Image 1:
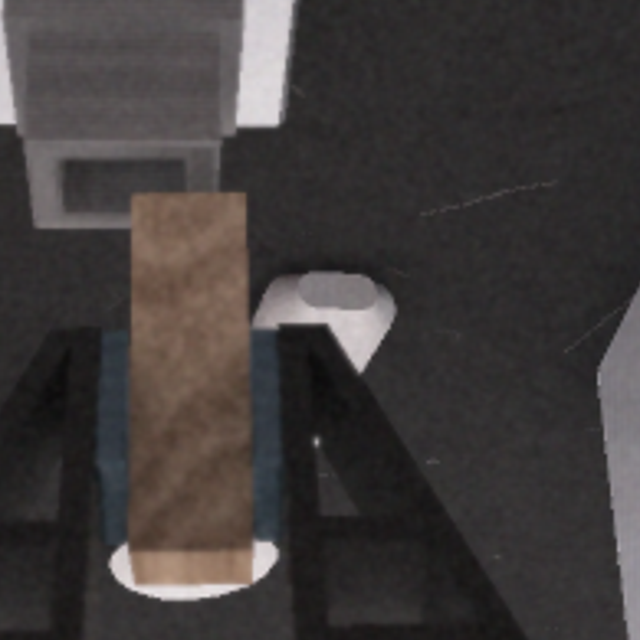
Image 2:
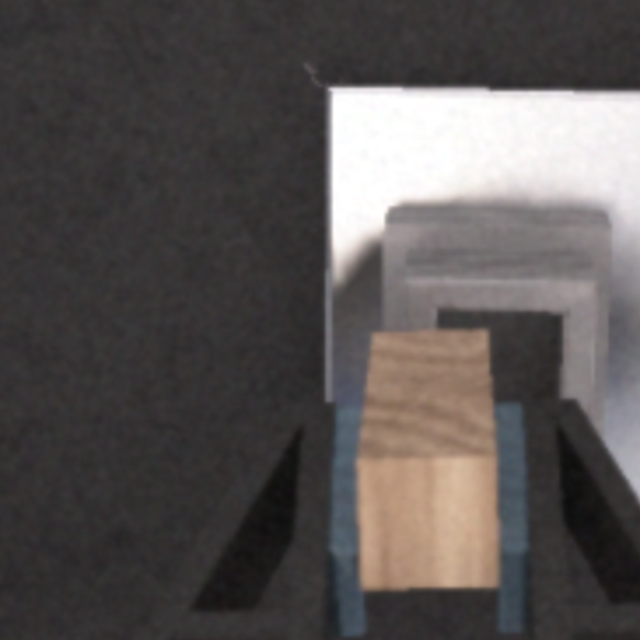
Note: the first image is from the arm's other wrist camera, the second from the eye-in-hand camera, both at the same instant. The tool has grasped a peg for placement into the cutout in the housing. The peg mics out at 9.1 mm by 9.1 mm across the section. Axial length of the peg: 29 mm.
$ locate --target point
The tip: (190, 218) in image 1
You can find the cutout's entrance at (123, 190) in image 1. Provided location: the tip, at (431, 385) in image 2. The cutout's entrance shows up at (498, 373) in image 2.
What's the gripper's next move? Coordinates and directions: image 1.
Turn the peg 2° clockwise, as seen from its tail end. Move the peg 5 mm left. Then guide it straight in.
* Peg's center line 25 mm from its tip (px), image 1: (191, 511)
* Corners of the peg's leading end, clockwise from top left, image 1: (132, 193), (245, 191), (245, 241), (137, 242)
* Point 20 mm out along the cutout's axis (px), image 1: (120, 416)
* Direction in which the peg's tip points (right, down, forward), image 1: [-0.01, -0.88, 0.48]
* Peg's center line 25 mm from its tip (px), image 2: (428, 499)
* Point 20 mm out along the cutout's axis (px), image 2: (506, 458)
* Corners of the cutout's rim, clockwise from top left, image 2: (436, 311), (564, 313), (560, 435), (434, 432)
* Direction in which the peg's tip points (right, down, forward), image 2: [-0.01, -0.22, 0.97]
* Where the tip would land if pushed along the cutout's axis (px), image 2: (431, 375)
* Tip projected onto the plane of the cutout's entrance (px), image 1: (189, 188)

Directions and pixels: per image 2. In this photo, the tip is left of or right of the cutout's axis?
Left
